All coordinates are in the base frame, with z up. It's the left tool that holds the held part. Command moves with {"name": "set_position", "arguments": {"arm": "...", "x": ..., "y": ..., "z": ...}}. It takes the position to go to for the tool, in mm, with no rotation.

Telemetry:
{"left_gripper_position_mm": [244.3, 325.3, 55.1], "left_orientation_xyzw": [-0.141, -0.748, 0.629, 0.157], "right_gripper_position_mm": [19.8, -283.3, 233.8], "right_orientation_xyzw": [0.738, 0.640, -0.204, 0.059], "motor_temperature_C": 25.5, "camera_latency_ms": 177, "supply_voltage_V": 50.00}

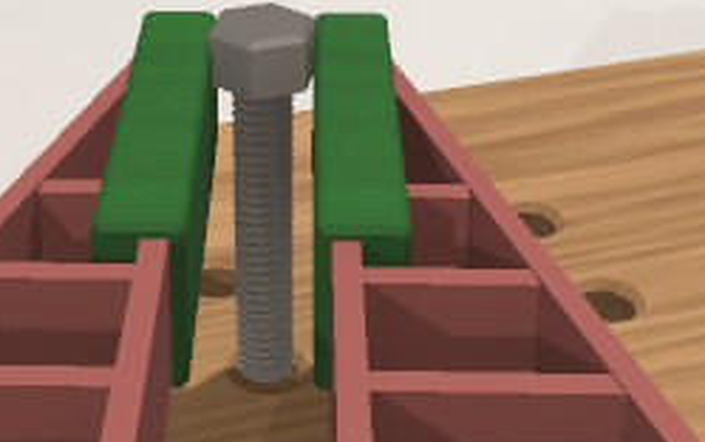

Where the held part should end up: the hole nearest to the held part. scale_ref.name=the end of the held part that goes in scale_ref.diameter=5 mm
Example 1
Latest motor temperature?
25.5 C
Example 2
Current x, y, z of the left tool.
[244.3, 325.3, 55.1]
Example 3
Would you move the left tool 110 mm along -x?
{"name": "set_position", "arguments": {"arm": "left", "x": 134.3, "y": 325.3, "z": 55.1}}
